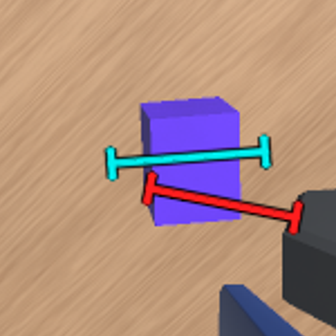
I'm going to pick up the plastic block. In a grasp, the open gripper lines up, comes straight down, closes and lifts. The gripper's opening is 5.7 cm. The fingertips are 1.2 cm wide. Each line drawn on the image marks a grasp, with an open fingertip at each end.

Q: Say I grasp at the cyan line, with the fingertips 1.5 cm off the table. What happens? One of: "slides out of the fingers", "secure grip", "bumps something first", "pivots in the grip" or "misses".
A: secure grip
